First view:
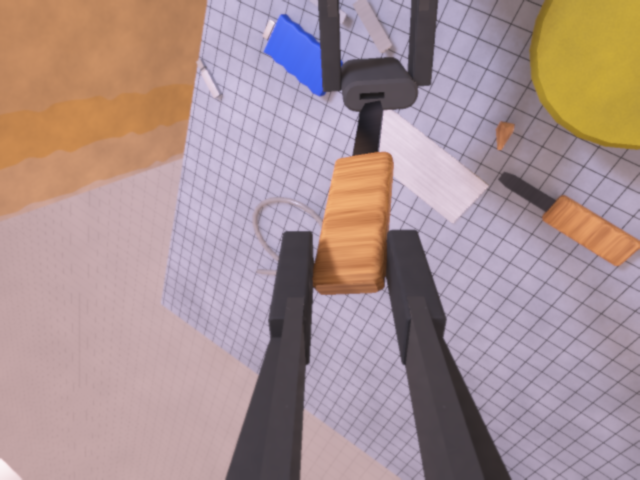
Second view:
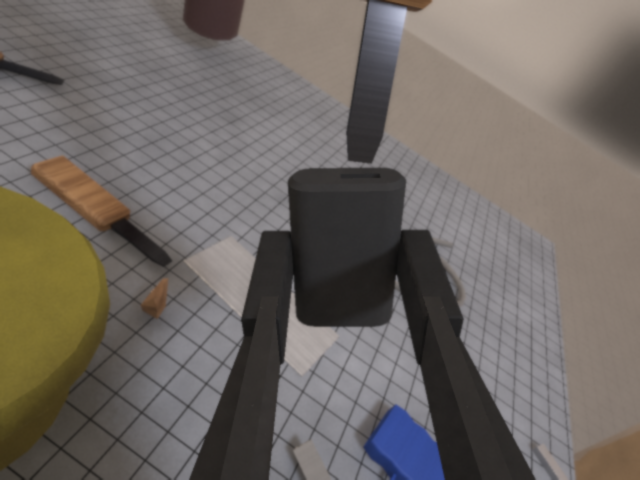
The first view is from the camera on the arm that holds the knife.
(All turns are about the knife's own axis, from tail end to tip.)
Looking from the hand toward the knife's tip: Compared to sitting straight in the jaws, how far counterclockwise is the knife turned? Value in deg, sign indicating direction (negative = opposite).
16.1

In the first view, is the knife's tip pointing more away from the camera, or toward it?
away

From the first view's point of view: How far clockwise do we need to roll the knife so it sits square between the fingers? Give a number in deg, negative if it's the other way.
16.1
